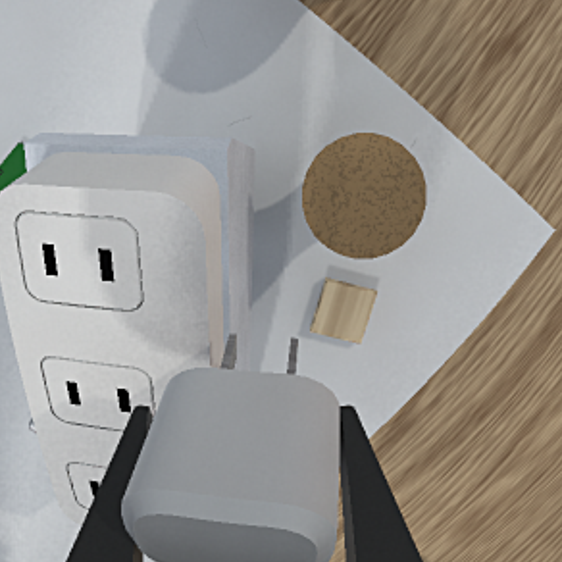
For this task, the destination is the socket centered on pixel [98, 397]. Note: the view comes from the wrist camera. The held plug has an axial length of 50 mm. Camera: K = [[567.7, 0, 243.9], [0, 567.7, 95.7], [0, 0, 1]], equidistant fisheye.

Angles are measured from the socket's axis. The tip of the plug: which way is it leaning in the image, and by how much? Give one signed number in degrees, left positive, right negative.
-2°
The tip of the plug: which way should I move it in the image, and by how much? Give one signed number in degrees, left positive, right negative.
2°
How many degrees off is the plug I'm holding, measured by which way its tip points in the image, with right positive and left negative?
2°
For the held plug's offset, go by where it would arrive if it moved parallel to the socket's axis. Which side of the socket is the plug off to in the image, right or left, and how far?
Right, 31.6 mm
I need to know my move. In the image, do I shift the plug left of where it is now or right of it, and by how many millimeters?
Left of it, 31.6 mm
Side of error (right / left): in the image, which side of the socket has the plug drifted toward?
Right
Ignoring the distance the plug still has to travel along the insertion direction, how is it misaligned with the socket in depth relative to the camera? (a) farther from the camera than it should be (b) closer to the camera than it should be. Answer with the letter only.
b
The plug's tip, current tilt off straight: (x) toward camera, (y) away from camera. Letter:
x
